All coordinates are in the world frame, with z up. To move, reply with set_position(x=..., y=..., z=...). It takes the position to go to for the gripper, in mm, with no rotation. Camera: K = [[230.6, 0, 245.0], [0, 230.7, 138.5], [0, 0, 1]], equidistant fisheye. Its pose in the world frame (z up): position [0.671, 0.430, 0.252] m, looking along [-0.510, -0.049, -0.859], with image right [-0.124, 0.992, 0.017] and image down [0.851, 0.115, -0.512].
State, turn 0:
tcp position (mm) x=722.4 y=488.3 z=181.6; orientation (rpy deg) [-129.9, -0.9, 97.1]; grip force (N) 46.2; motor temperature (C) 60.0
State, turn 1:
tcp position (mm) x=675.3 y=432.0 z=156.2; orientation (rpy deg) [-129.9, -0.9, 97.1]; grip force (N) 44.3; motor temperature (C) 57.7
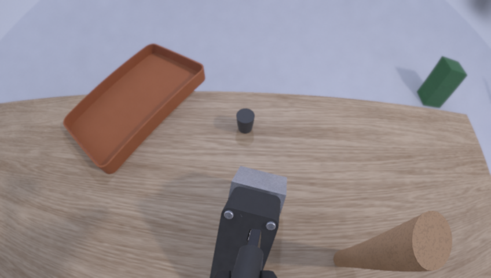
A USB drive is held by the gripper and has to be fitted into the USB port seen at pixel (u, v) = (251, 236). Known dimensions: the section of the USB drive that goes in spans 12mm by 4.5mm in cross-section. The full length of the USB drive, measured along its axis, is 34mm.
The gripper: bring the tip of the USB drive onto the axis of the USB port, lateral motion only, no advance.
set_position(x=700.8, y=426.6, z=129.5)
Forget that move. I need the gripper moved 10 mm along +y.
set_position(x=675.3, y=442.0, z=156.2)
